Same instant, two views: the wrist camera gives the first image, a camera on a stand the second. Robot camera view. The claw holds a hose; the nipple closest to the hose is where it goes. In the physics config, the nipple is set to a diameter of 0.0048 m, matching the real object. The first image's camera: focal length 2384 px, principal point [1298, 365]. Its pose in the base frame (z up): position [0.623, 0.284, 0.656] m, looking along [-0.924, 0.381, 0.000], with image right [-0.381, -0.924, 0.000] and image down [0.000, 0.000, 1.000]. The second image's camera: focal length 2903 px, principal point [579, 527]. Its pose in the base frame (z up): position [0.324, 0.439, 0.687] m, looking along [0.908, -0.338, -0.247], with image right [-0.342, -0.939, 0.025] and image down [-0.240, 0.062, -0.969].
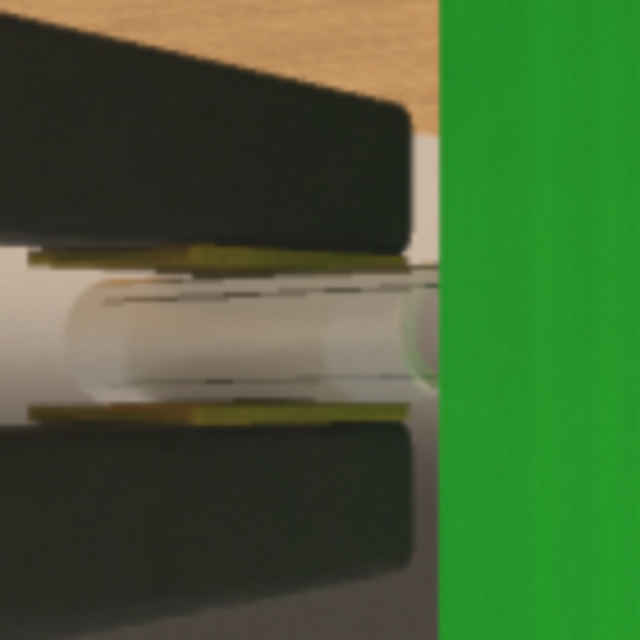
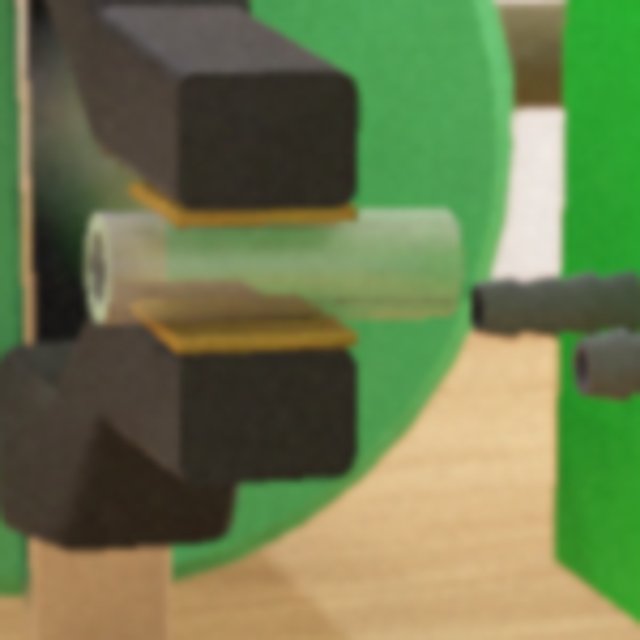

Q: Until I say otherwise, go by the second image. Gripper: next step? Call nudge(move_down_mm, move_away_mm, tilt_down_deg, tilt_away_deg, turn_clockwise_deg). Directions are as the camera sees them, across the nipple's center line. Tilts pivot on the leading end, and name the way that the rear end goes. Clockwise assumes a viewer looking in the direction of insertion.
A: nudge(3.3, 0.7, 1, 1, 0)
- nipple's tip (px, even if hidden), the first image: [478, 269]
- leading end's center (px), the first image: [449, 330]
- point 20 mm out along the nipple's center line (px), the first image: [204, 274]
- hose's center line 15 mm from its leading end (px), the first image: [246, 337]
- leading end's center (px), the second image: [449, 263]
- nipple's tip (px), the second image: [476, 308]
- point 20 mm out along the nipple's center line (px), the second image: [202, 319]
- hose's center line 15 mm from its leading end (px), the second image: [244, 266]
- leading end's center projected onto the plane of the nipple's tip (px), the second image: [477, 262]
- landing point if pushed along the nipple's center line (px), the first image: [479, 330]
